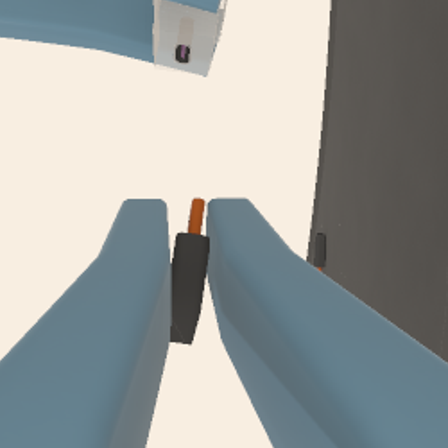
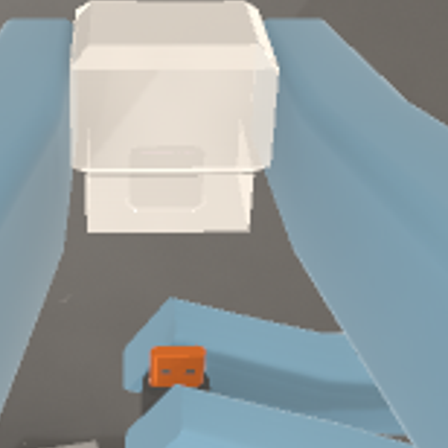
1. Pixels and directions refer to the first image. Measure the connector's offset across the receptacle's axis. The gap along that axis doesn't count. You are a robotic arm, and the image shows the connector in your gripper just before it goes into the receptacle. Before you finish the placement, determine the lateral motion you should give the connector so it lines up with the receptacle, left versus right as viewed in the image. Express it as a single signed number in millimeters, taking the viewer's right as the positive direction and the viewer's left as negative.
-7.6 mm

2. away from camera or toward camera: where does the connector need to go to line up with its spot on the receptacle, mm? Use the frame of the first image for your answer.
away from camera, 3.2 mm
